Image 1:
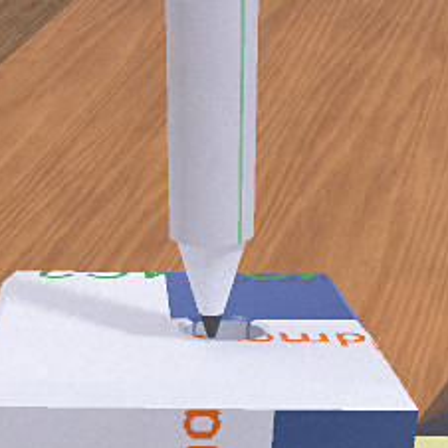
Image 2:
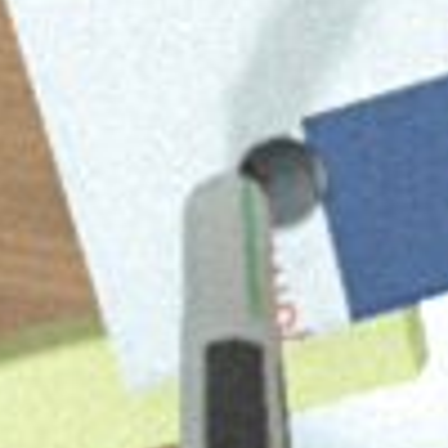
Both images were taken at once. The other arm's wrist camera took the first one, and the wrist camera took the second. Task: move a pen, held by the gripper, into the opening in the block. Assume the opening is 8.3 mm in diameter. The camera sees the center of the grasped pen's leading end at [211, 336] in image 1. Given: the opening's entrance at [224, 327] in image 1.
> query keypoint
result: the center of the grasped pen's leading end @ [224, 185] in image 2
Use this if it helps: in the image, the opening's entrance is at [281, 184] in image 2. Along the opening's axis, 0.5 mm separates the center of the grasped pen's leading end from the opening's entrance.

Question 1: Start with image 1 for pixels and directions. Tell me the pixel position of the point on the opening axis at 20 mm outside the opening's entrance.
[235, 118]

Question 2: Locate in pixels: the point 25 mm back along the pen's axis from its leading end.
[211, 62]

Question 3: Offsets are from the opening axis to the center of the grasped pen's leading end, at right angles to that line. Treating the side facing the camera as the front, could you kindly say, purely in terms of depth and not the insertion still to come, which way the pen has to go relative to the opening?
Toward the back

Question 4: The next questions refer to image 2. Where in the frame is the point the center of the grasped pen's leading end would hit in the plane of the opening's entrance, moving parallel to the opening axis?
[223, 183]

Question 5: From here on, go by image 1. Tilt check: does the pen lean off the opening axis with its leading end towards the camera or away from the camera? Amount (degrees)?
Away, 4°

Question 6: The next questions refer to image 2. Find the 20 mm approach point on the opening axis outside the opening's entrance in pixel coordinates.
[305, 257]

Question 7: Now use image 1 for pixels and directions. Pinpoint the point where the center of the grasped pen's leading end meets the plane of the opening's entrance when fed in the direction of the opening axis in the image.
[211, 341]

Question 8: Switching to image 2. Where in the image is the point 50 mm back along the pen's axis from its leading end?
[232, 373]

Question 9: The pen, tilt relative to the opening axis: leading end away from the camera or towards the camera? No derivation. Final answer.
Away

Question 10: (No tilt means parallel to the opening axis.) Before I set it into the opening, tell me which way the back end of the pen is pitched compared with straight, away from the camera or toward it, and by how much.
Toward the camera by 3°
